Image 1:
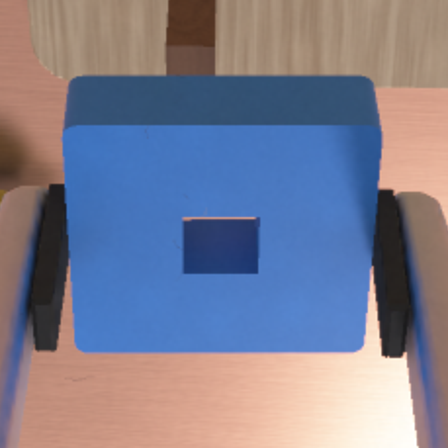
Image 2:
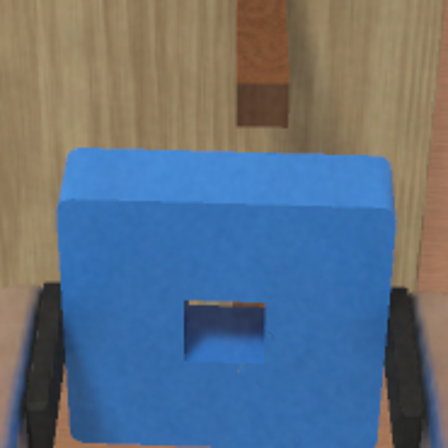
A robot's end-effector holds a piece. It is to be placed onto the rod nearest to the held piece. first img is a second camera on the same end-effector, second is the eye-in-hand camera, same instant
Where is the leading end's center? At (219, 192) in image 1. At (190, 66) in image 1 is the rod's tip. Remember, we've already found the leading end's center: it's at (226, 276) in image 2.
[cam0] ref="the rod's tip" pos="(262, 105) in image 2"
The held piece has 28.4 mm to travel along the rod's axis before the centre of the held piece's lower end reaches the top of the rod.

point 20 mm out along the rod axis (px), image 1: (186, 164)
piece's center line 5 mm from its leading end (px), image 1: (220, 221)
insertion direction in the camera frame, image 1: [0.03, -0.56, 0.83]
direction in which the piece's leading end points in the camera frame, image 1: [0.00, -0.56, 0.83]
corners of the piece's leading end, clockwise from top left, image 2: (66, 145), (392, 154), (372, 394), (79, 384)
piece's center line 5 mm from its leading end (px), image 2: (225, 307)
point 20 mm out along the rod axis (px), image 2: (264, 206)
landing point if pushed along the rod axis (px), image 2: (228, 125)
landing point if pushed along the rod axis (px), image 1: (221, 48)
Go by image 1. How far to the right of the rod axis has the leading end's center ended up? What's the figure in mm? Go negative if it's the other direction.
4.0
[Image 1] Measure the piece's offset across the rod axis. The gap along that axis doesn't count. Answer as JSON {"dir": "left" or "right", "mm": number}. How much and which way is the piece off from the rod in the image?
{"dir": "right", "mm": 4.0}
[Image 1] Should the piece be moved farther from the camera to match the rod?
Yes
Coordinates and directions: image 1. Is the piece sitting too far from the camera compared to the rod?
No
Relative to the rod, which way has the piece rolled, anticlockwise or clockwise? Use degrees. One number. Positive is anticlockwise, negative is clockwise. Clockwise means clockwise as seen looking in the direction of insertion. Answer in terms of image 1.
0
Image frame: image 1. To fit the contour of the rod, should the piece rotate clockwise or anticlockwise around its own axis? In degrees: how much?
0°
